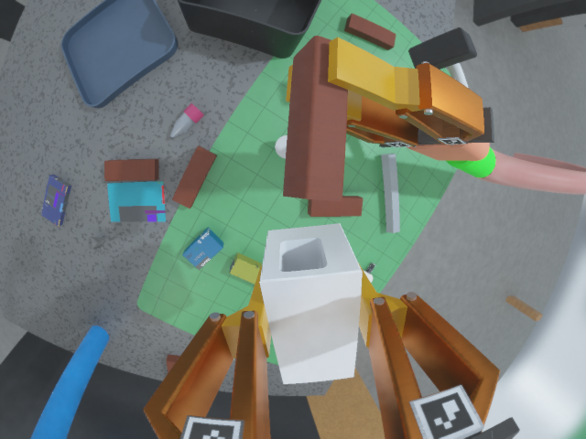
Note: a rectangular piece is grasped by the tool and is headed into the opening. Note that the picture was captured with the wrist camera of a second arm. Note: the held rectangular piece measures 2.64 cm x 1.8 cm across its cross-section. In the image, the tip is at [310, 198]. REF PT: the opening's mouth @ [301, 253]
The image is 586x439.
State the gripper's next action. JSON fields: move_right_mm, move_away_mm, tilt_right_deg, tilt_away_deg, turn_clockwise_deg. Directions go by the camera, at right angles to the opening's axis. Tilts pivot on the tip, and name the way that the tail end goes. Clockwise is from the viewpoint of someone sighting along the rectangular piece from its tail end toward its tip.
{"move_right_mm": -6.3, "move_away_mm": -2.0, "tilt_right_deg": -9, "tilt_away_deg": -16, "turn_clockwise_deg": 22}
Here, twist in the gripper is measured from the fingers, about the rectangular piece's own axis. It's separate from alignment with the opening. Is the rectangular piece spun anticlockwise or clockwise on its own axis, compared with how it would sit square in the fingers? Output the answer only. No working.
clockwise
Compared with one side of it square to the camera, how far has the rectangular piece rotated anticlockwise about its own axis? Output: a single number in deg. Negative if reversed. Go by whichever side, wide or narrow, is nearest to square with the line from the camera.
27
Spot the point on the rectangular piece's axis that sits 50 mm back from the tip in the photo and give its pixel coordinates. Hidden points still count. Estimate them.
[317, 93]
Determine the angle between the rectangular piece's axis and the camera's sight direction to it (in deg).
89 deg
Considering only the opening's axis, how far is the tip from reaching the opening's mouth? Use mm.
26.5 mm
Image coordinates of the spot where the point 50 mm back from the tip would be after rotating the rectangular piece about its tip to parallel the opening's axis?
[300, 85]
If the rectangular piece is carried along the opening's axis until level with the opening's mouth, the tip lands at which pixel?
[314, 249]
